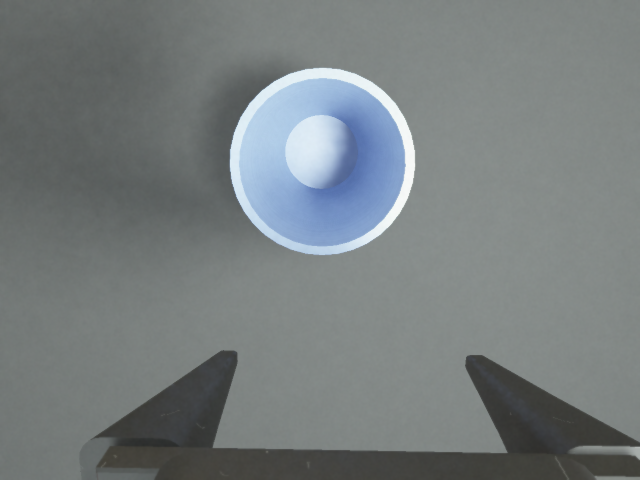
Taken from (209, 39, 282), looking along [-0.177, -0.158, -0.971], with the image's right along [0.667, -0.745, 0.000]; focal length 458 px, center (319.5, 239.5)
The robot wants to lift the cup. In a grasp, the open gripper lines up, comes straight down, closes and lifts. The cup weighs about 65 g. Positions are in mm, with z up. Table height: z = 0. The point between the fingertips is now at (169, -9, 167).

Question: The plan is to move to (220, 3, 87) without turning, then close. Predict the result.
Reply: It's held firmly, and lifts cleanly.
